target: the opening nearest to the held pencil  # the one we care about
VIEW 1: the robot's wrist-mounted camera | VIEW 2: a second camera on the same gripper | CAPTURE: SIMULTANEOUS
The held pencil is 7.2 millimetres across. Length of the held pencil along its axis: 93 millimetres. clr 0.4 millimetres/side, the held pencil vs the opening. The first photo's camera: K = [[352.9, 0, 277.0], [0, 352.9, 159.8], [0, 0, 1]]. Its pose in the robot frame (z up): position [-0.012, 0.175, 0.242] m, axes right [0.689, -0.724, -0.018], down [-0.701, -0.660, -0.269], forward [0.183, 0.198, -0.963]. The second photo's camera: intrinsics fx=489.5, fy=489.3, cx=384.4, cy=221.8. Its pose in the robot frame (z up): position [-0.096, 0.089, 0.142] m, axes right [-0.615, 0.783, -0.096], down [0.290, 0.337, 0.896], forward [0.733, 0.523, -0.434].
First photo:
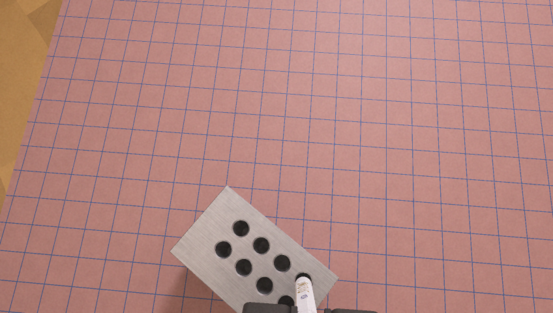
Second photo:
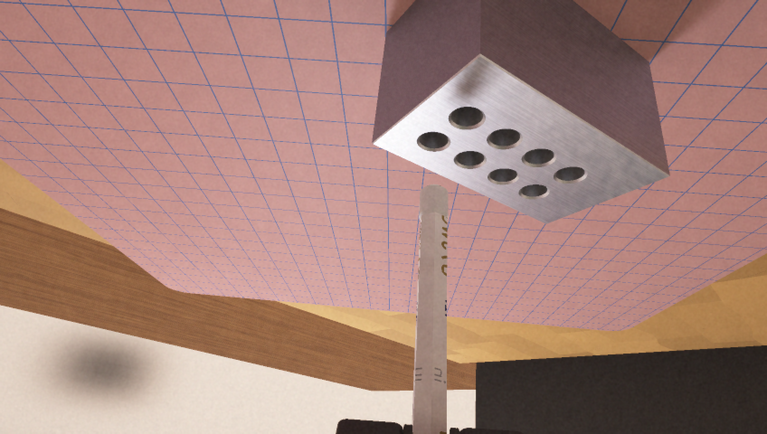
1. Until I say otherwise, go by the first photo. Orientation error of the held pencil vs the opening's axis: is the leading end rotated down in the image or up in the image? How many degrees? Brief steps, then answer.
Leading end at (303, 284)
30 mm back along its center line: (304, 303)
If it were straight, that would be at (307, 290)
The difference has a component of 13.1 px down in the image
At about 3.02 px/mm, that's 13.1 / 3.02 = 4.3 mm
Its rear end leans asin(4.3 / 30) = 8° that way, so its leading end points up in the image
So: 8° up
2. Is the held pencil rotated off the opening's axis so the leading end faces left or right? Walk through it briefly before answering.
Leading end at (303, 284)
30 mm back along its center line: (304, 303)
If it were straight, that would be at (307, 290)
The difference has a component of 2.9 px left
At about 2.83 px/mm, that's 2.9 / 2.83 = 1.0 mm
Its rear end leans asin(1.0 / 30) = 2° that way, so its leading end points right
So: right
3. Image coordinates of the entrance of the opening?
(303, 281)
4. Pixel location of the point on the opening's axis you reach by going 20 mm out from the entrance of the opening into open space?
(306, 284)
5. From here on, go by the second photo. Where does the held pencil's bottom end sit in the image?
(434, 190)
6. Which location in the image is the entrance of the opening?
(433, 142)
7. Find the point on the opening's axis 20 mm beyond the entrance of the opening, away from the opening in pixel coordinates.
(429, 206)
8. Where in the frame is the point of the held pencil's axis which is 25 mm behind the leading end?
(432, 276)
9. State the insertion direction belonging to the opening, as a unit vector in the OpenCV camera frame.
[0.10, -0.90, 0.43]
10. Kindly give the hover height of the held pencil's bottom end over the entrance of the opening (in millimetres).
15.5
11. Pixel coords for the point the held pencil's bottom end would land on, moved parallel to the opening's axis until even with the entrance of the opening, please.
(437, 141)
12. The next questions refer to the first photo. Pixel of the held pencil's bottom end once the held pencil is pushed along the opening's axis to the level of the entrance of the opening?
(301, 282)
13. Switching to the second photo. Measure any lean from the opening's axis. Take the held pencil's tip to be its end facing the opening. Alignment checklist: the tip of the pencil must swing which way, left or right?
right
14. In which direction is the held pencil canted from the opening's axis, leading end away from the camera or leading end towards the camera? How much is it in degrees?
8° away
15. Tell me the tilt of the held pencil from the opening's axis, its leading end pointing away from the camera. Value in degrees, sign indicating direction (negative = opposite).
+8
